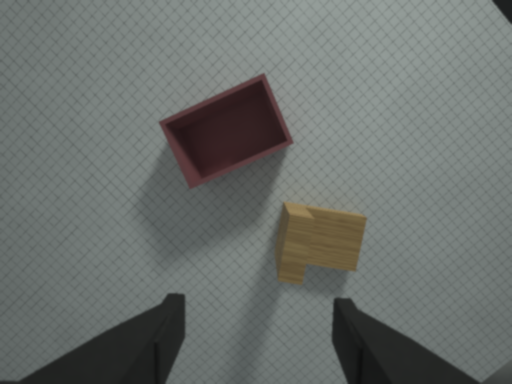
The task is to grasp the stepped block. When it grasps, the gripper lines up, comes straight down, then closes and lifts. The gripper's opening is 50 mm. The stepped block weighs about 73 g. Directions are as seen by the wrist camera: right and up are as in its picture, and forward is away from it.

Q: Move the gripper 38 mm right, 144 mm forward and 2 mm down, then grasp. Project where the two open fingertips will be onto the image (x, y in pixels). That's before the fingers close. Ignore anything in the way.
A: (272, 245) and (331, 246)

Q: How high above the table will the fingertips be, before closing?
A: 48 mm

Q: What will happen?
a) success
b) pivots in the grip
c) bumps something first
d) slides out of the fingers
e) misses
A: a
